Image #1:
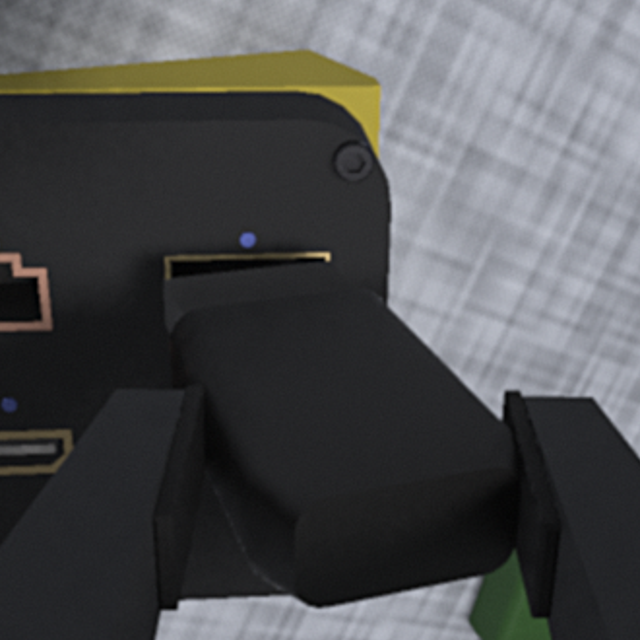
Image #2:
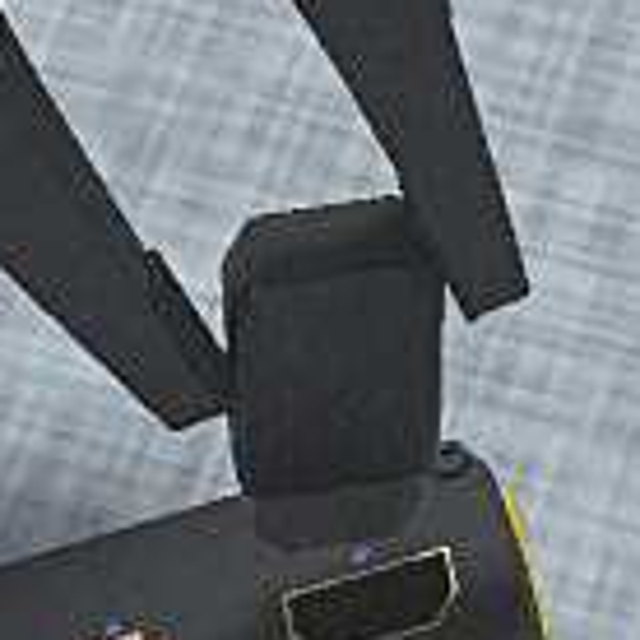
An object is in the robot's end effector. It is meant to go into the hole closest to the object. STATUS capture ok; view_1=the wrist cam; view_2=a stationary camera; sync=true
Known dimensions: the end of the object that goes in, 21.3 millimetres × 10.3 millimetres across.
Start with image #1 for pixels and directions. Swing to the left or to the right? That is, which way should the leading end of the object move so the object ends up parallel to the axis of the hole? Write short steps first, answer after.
Leading end at [248, 307]
50 mm back along its center line: [398, 521]
If it were straight, that would be at [266, 537]
The difference has a component of 133.9 px to the right
At about 11.43 px/mm, that's 133.9 / 11.43 = 11.7 mm
Its rear end leans asin(11.7 / 50) = 14° that way, so its leading end points to the left
So: right
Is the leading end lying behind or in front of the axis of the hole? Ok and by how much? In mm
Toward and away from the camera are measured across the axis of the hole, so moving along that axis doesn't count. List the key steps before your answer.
Image #1: leading end at [248, 307], hole at [248, 293]
Image #2: leading end at [334, 514], hole at [372, 606]
Let g be the gap along the axis, d the offset away from image #1's camera, and s the offset to the right in image #1
s ≈ -0.2 mm
In image #1 it looks 1.7 mm out along the axis: 0.39 g + 0.92 d = 1.7
In image #2 it looks 12.8 mm out along the axis: 0.59 g - 0.81 d - 0.07 s = 12.8
Solving: g = 15.3 mm, d = -4.6 mm
So: 4.6 mm in front
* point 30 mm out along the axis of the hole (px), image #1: [256, 393]
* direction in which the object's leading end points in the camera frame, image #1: [-0.32, -0.41, 0.86]
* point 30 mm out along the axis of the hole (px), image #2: [316, 477]
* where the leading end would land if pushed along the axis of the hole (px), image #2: [362, 579]
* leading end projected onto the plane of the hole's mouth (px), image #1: [244, 262]
